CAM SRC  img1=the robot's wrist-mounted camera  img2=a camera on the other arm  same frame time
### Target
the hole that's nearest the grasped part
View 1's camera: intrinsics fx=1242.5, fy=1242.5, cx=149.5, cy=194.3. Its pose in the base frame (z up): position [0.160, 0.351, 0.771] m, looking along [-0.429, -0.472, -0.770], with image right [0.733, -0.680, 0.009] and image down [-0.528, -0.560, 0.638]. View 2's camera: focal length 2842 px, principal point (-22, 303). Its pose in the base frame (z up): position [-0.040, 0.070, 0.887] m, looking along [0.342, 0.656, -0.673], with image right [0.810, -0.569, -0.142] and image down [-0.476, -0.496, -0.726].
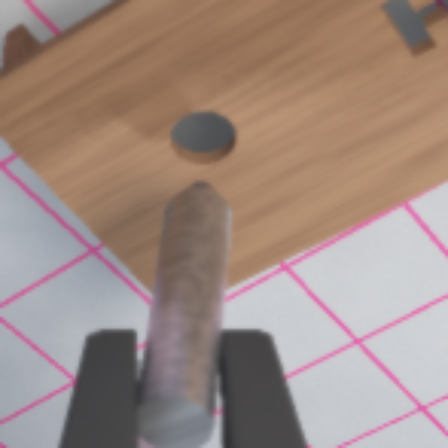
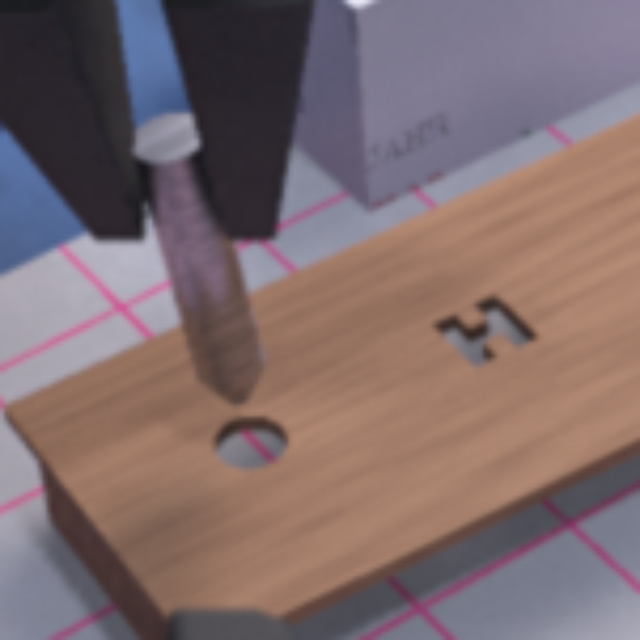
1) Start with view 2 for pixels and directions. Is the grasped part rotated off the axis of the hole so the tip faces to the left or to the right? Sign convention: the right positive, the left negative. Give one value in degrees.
6
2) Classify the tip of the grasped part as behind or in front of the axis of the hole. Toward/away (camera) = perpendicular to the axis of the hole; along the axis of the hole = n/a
in front
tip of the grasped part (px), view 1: (201, 190)
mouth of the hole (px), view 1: (203, 138)
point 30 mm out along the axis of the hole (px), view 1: (214, 293)
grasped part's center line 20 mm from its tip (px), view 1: (189, 294)
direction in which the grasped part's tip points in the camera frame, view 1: [0.11, -0.61, 0.78]
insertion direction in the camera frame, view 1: [-0.01, -0.64, 0.77]
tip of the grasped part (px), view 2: (238, 396)
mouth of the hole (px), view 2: (250, 442)
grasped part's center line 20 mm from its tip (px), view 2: (205, 272)
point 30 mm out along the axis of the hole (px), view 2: (230, 262)
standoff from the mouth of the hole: 9.5 mm
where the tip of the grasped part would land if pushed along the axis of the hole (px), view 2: (244, 450)
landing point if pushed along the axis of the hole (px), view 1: (198, 146)
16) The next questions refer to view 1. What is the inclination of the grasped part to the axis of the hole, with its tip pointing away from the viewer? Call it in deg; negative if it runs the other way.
2
